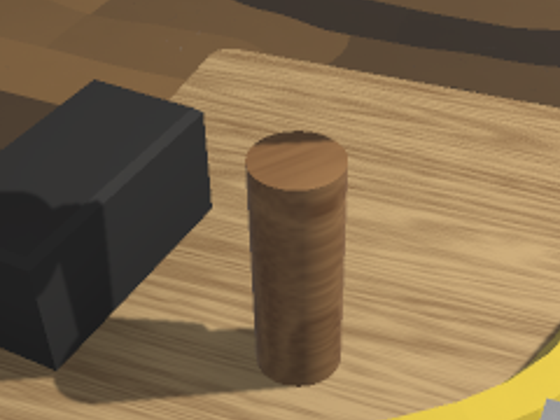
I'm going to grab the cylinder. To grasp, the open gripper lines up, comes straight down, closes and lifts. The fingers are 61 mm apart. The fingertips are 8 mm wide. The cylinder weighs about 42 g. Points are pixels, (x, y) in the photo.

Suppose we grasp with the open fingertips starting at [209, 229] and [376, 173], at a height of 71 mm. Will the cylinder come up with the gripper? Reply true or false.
true
